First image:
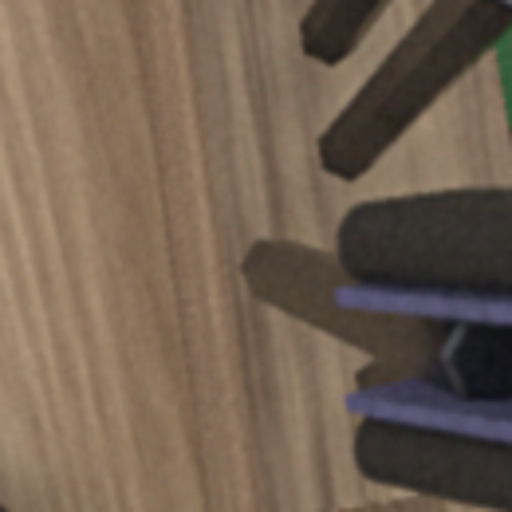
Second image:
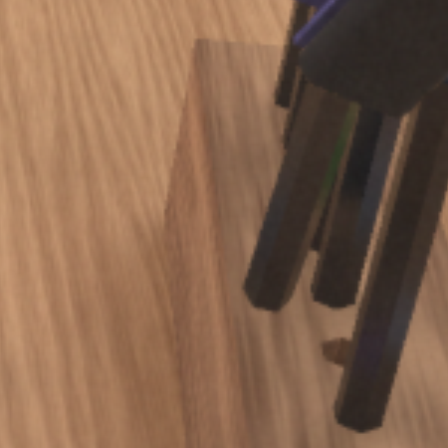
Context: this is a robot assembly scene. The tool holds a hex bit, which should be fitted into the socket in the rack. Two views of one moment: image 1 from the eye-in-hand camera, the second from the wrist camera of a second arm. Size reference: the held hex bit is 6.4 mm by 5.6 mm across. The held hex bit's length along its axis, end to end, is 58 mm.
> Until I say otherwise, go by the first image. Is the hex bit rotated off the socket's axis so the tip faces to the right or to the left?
left
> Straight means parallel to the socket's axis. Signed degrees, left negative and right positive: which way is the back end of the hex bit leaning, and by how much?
+3°
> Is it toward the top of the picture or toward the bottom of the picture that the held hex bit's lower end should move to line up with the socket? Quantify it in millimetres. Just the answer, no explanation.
up, 2 mm
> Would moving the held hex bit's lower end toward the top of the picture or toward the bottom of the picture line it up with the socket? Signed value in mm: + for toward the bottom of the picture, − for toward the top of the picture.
-2
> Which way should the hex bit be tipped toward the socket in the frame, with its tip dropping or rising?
dropping
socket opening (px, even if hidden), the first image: [364, 268]
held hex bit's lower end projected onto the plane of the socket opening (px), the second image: [255, 347]
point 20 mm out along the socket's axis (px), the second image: [376, 228]
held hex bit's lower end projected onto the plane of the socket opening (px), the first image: [254, 284]
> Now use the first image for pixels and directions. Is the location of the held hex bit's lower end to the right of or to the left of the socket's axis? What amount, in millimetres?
left, 12 mm
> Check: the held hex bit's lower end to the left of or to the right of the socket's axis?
left
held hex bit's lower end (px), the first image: [270, 267]
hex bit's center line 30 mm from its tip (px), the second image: [318, 141]
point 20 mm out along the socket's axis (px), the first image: [420, 226]
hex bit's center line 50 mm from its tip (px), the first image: [446, 338]
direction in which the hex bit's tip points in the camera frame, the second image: [-0.09, 0.61, 0.79]
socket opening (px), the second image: [344, 352]
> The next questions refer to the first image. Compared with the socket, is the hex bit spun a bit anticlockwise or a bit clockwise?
anticlockwise
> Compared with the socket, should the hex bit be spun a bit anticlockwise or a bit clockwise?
clockwise
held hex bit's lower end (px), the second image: [266, 294]
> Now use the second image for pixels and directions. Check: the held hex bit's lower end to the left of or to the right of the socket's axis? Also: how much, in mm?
left, 11 mm
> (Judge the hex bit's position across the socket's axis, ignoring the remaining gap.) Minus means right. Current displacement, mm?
11 mm
